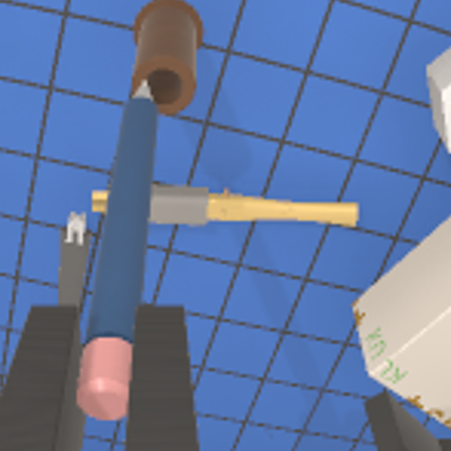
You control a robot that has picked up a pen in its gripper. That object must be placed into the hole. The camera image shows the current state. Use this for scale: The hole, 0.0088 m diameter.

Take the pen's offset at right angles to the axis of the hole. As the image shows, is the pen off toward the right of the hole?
No
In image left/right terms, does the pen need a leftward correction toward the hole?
No
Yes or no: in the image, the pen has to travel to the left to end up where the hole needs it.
No
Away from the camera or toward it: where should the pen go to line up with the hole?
Away from it
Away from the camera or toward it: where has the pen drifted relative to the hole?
Toward it
